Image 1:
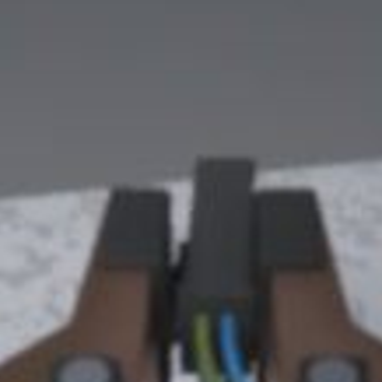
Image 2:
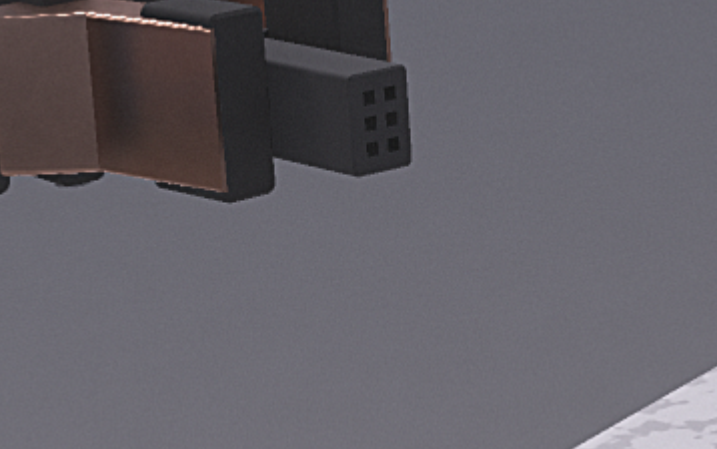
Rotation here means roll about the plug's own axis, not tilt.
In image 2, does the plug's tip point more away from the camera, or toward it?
Toward
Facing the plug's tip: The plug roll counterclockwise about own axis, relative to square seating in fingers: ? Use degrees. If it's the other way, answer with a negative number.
0
